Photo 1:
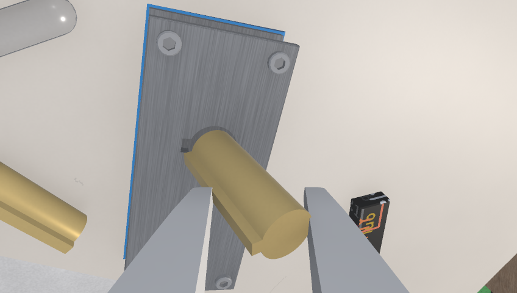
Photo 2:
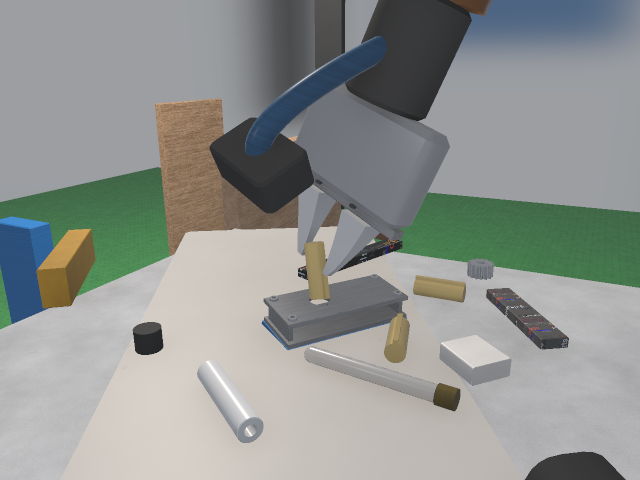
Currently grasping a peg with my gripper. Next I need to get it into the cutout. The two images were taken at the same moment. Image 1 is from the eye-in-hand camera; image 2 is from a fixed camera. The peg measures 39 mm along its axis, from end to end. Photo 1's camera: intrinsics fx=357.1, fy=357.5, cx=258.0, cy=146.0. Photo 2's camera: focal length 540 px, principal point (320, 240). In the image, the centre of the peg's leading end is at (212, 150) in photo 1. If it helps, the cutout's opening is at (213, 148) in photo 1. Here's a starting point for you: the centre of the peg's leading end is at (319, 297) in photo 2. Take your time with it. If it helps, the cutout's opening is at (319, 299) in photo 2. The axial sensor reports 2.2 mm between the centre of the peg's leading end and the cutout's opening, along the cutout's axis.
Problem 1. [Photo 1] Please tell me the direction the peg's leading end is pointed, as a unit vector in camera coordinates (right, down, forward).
[-0.51, -0.47, 0.72]
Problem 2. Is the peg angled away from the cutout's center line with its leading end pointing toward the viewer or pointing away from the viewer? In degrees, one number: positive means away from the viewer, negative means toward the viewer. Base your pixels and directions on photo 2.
-15
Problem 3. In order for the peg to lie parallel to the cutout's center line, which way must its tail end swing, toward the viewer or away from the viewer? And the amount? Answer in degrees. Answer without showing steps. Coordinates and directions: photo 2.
15° toward
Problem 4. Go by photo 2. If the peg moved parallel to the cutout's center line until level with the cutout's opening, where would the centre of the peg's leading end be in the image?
(319, 300)
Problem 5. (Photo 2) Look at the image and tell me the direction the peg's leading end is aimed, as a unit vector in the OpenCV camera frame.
[0.11, 0.99, 0.11]
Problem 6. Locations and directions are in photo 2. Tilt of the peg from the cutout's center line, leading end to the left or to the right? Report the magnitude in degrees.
8° right
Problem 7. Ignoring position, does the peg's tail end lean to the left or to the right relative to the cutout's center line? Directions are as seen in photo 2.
left
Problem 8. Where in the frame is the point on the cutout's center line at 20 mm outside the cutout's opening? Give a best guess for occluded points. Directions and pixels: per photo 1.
(224, 183)
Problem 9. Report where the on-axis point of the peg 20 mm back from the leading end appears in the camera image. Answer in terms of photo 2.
(316, 269)
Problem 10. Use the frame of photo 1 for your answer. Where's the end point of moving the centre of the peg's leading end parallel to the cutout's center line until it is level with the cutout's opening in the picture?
(211, 147)
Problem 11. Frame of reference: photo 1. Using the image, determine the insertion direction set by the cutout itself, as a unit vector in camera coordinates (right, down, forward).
[-0.25, -0.46, 0.85]
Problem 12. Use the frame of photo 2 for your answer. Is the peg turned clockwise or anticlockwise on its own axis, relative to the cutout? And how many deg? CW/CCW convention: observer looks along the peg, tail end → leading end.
13° anticlockwise
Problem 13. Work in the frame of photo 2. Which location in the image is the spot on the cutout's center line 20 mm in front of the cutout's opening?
(320, 274)
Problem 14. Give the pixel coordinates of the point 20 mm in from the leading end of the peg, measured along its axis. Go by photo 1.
(245, 187)
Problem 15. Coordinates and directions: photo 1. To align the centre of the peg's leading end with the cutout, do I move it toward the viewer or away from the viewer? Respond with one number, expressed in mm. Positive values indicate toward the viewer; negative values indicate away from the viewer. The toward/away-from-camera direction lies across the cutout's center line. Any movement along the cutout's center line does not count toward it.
-0.4
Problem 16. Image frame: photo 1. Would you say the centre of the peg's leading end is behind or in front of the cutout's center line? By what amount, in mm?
0.4 mm in front
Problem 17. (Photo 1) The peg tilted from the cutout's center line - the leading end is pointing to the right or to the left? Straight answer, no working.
left
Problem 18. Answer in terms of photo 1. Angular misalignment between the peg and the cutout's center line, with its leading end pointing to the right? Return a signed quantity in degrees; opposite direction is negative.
-15
